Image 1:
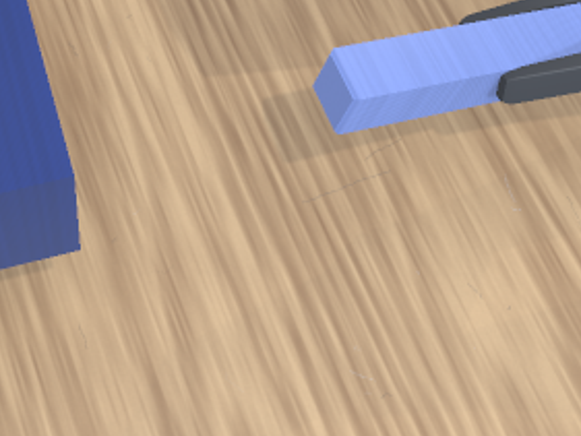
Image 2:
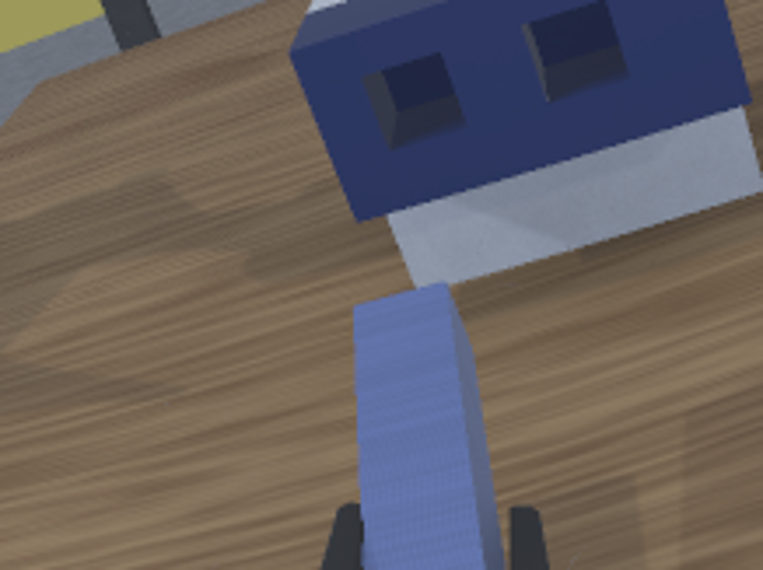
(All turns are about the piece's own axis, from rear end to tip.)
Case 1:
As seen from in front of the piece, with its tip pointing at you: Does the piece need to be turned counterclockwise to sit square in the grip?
yes
